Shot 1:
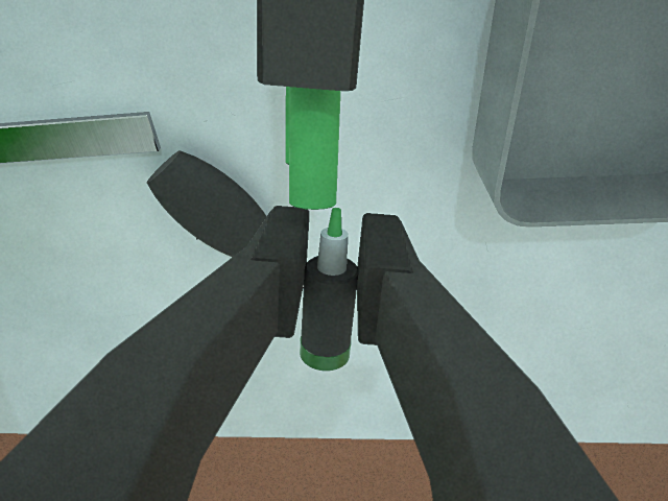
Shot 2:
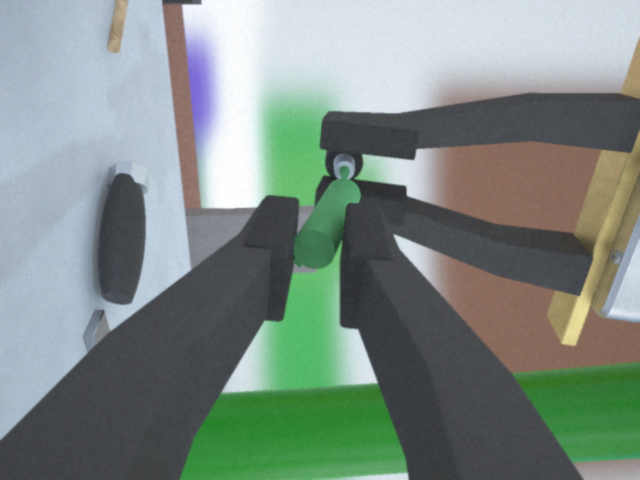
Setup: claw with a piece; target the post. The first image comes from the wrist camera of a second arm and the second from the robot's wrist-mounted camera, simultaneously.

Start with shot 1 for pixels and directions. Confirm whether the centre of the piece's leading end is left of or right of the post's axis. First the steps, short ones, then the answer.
Leading end at (312, 203), post at (336, 209)
Gap along the axis ≈ 1.3 mm
Pushed straight on, it lands at (312, 208)
Its miss has a component of 24.2 px left
Scale that way ≈ 3.76 px/mm
Offset = 24.2 / 3.76 = 6.4 mm
So: Left

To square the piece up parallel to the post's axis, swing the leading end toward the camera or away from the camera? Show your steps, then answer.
Leading end at (312, 203)
20 mm back along its center line: (314, 126)
If it were straight, that would be at (316, 129)
The difference has a component of 4.5 px away from the camera
At about 1.19 px/mm, that's 4.5 / 1.19 = 3.8 mm
Its tail end leans asin(3.8 / 20) = 11° that way, so its leading end points toward the camera
So: Away
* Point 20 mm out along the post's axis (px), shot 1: (342, 136)
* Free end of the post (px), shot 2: (344, 176)
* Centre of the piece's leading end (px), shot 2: (343, 194)
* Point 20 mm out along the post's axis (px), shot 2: (345, 193)
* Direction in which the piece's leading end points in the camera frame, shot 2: [0.23, -0.41, 0.88]
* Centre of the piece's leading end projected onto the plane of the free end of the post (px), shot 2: (343, 193)

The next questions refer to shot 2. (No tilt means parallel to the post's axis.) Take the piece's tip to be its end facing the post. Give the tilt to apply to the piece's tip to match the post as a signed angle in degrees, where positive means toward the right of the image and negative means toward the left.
-11°

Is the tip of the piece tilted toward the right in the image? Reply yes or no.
yes
